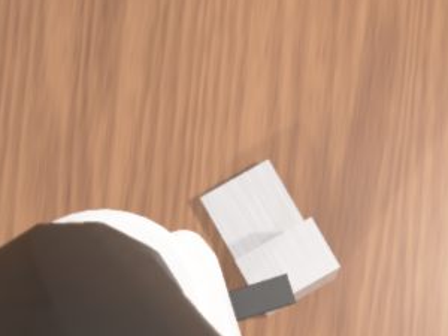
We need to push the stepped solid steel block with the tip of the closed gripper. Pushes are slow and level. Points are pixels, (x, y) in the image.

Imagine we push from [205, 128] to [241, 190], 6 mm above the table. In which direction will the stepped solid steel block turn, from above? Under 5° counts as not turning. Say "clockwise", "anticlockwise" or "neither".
neither
